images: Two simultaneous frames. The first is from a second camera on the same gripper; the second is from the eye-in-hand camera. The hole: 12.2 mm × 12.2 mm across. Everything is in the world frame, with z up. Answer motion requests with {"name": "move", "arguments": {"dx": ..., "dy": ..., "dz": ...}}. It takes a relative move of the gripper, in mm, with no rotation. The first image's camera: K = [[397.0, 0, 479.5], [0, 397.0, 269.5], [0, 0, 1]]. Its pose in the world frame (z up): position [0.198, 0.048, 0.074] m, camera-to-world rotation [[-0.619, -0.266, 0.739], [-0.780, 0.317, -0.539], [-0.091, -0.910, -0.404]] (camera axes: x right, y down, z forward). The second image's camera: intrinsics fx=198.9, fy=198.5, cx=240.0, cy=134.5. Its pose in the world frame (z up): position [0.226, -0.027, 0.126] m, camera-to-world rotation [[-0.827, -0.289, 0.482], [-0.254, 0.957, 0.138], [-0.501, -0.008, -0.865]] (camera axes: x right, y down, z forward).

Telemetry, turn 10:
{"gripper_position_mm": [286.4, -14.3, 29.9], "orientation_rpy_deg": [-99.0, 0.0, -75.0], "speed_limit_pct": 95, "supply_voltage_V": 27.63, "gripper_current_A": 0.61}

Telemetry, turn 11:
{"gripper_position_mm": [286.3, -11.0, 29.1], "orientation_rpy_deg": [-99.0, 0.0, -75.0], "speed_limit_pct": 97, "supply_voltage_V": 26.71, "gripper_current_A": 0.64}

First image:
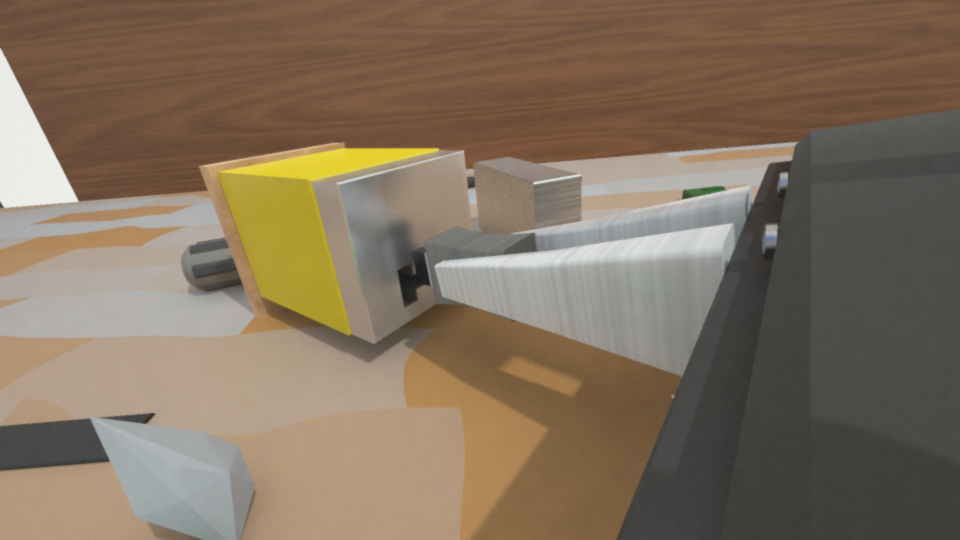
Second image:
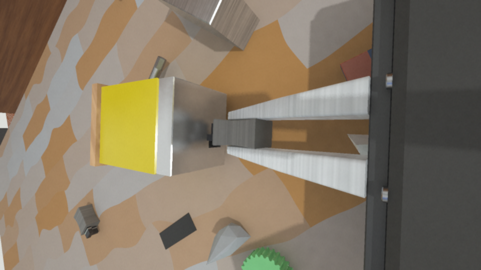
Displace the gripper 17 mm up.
{"name": "move", "arguments": {"dx": 0.0, "dy": 0.0, "dz": 17.0}}
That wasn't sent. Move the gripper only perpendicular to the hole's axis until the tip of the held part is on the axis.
{"name": "move", "arguments": {"dx": -0.9, "dy": 3.6, "dz": -6.0}}
